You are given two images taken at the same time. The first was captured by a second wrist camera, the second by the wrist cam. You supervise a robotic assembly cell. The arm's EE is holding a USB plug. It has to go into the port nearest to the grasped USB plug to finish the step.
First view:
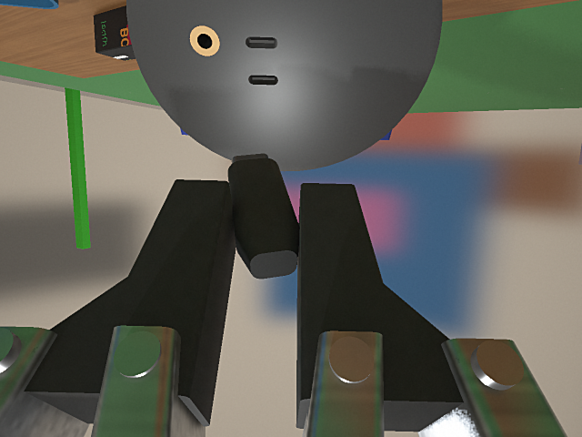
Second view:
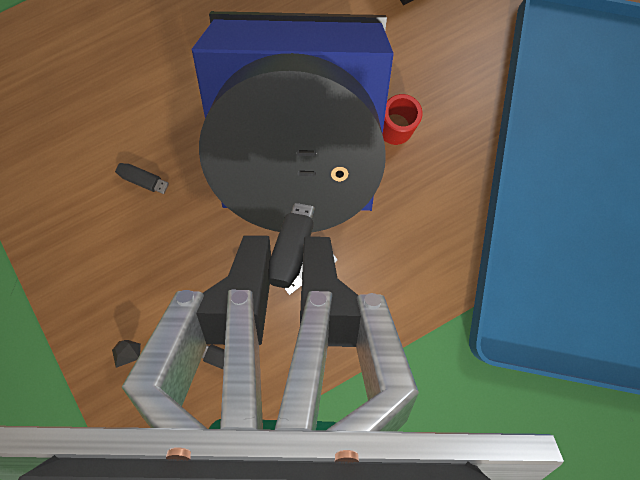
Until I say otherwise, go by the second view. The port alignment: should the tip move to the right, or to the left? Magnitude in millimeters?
left, 0.4 mm
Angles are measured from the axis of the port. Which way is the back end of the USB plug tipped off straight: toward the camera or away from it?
The back end is tipped away from the camera.
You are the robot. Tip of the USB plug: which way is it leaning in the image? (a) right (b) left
a
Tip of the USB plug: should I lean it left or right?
Left.
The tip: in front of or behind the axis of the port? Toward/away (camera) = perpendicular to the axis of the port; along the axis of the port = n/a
behind
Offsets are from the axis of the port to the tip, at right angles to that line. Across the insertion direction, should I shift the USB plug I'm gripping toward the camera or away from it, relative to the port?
I should shift it toward the camera.
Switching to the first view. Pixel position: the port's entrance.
x=263, y=80
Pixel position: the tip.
x=250, y=159
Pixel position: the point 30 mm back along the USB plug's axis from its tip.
x=270, y=247
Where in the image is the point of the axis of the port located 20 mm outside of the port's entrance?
x=257, y=119
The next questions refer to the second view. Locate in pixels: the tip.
x=304, y=206
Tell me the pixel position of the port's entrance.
x=306, y=153
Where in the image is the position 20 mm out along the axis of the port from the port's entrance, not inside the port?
x=304, y=178
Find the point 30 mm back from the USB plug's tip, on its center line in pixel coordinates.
x=282, y=273
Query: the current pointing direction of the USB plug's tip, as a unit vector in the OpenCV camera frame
[0.22, -0.80, 0.56]
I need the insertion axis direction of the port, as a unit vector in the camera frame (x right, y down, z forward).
[0.01, -0.68, 0.73]
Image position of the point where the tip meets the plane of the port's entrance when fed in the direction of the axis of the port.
x=307, y=155
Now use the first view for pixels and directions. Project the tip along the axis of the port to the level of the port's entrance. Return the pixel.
x=261, y=76
